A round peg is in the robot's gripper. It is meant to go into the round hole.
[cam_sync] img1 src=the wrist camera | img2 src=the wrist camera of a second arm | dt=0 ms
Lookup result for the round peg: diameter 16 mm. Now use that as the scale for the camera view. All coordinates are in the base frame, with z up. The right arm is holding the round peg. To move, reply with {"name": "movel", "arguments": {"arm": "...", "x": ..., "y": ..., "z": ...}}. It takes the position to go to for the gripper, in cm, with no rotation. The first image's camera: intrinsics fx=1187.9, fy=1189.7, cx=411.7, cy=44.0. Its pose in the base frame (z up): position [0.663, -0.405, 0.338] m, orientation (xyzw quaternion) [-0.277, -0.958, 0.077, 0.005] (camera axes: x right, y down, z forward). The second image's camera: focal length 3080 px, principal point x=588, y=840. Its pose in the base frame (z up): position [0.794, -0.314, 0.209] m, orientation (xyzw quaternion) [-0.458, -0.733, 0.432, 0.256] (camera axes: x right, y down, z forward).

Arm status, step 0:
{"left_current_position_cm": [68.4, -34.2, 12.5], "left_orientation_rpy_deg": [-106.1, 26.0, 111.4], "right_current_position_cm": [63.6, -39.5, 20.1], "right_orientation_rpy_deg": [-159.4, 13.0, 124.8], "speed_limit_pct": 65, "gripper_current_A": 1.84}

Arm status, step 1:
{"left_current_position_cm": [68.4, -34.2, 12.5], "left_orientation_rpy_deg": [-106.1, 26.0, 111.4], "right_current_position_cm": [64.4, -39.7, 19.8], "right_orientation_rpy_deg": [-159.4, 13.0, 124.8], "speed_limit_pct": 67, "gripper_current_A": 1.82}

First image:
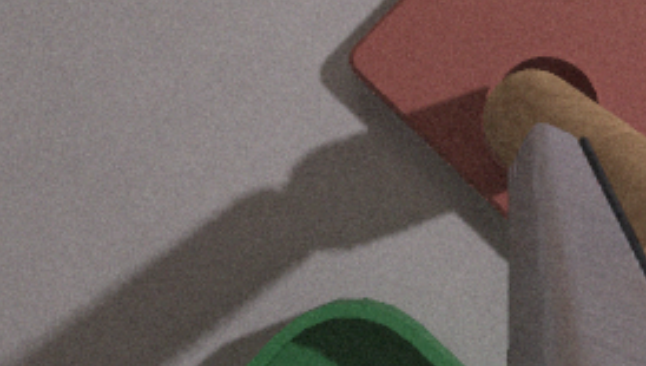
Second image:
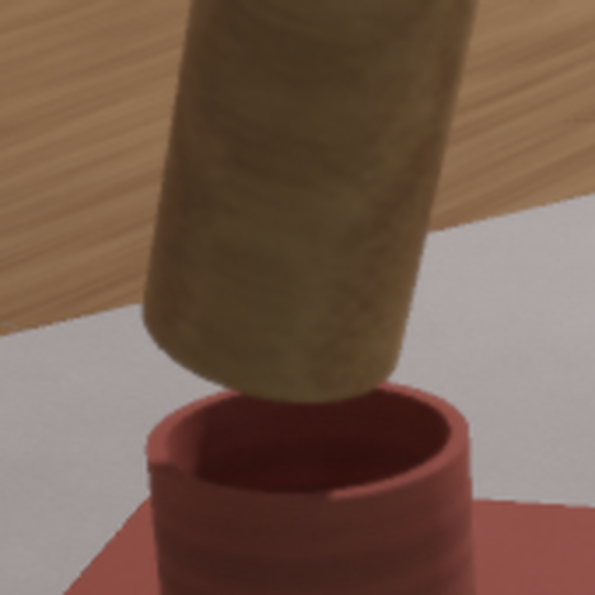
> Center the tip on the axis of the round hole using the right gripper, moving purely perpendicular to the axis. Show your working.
Now at [64.4, -39.7, 19.8]
Move by [-0.4, 0.0, 0.0]
x: 64.4 - 0.4 = 64.0
y: -39.7 + 0.0 = -39.7
z: 19.8 + 0.0 = 19.8
=> {"name": "movel", "arguments": {"arm": "right", "x": 64.0, "y": -39.7, "z": 19.8}}
